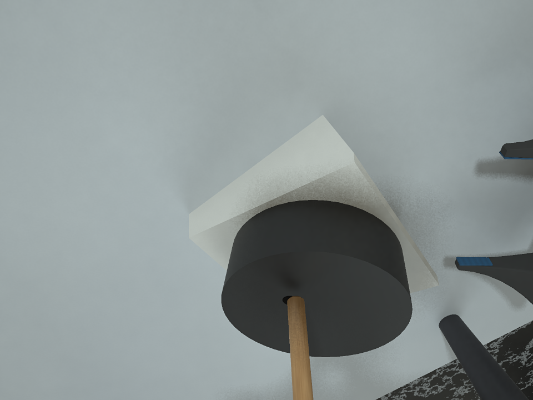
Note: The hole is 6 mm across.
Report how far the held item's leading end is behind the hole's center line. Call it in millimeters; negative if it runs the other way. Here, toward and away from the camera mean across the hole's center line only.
-6.5
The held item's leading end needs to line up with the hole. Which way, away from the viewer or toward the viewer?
away
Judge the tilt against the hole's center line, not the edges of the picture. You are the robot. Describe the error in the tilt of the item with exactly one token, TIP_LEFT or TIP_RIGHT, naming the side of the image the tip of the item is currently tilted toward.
TIP_LEFT
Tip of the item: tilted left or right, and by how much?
Left by 7°
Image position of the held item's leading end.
[295, 298]
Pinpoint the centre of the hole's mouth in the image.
[290, 300]
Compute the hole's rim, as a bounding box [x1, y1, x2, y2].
[282, 295, 299, 305]
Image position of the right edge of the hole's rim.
[299, 301]
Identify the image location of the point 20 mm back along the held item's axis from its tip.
[300, 358]
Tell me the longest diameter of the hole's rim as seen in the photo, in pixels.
17
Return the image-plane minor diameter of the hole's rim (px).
10
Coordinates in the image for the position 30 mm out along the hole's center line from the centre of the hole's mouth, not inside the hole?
[284, 387]
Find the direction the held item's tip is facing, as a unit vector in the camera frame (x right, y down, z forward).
[-0.02, -0.72, 0.70]
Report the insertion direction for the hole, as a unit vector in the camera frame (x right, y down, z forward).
[0.11, -0.68, 0.73]
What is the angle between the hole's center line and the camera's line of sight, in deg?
57
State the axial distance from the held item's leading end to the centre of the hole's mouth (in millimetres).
3.3
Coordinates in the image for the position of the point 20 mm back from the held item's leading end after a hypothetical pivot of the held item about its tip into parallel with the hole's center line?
[291, 356]
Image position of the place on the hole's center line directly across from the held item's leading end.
[290, 308]
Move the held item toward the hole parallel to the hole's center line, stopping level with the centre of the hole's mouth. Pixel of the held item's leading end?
[296, 290]
